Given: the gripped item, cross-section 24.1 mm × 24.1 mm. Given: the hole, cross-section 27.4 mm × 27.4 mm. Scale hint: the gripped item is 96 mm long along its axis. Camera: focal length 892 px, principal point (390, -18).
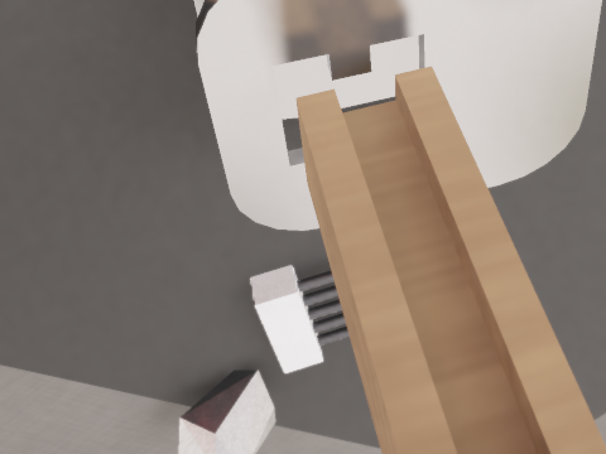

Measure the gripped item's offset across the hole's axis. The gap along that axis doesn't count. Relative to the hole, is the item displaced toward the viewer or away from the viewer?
Toward the viewer

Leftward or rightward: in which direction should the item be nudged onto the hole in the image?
Leftward

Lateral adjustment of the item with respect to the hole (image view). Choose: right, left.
Left

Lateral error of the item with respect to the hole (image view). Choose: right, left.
Right

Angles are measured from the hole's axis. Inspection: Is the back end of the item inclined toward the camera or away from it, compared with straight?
The back end is inclined 2° away from the camera.

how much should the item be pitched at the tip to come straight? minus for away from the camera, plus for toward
-2°

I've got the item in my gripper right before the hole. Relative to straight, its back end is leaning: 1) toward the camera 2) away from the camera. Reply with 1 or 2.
2
